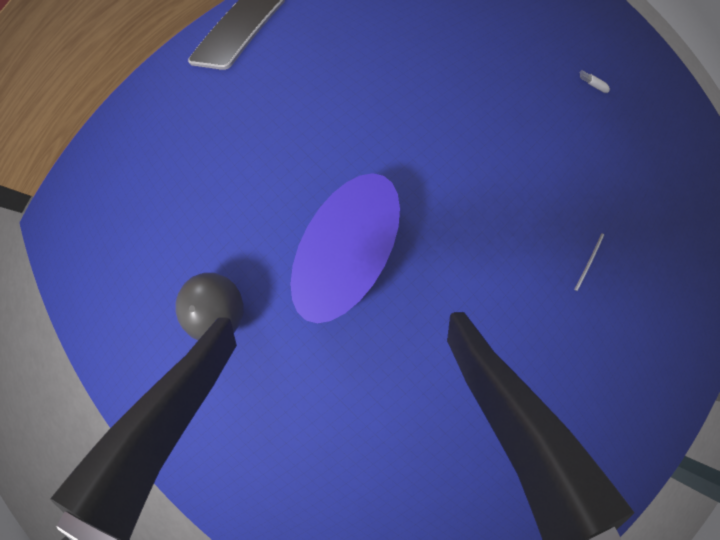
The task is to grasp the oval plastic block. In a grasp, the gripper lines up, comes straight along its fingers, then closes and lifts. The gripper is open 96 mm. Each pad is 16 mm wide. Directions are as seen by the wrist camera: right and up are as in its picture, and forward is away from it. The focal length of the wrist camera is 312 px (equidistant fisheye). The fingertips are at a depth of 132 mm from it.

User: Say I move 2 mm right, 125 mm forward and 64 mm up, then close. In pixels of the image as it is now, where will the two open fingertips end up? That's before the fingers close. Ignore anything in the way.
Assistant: (293, 227) and (408, 223)

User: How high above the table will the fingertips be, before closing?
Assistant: 16 mm

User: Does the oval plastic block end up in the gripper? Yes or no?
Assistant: Yes

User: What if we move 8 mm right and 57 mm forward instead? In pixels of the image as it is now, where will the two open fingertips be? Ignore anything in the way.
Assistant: (280, 315) and (434, 311)

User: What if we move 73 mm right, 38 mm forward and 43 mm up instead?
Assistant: (388, 244) and (540, 242)

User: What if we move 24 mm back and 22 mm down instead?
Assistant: (216, 397) and (461, 395)

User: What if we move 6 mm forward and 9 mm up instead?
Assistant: (237, 312) and (445, 306)

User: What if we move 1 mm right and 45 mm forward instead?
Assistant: (264, 318) and (428, 314)

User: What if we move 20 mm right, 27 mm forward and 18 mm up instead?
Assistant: (288, 289) and (470, 283)

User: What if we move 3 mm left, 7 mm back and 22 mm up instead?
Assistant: (220, 284) and (447, 278)

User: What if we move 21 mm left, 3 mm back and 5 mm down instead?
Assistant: (192, 341) and (401, 342)
